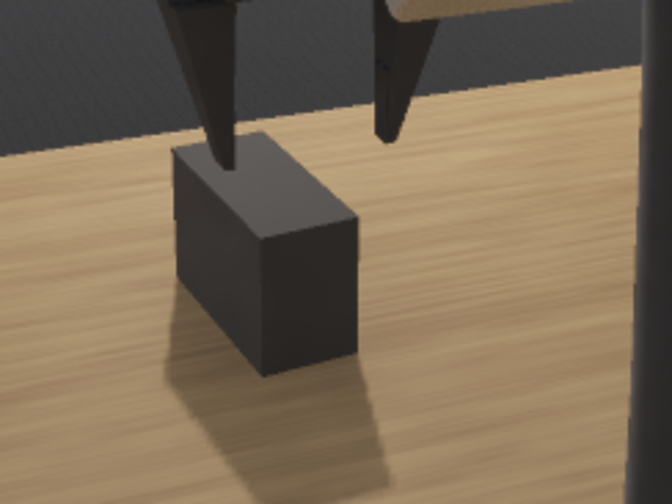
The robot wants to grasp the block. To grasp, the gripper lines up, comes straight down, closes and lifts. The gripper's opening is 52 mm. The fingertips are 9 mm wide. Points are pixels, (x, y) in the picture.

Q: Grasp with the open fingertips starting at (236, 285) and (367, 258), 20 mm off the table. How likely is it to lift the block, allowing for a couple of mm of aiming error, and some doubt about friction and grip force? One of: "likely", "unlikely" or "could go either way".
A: unlikely
